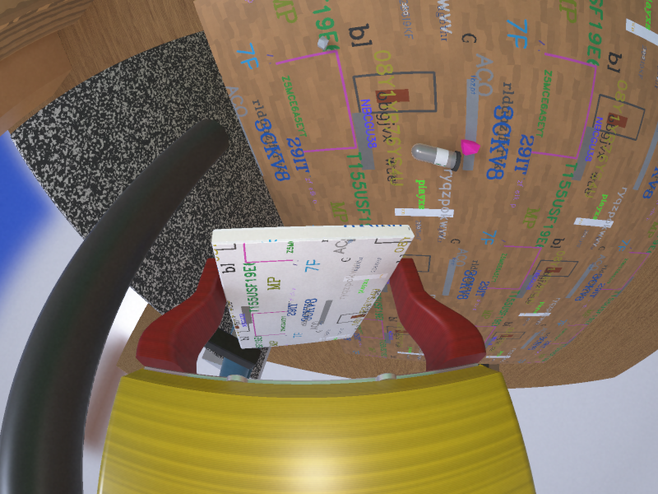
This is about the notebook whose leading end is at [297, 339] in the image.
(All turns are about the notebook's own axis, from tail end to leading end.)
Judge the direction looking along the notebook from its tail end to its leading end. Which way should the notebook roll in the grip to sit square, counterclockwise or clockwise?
clockwise
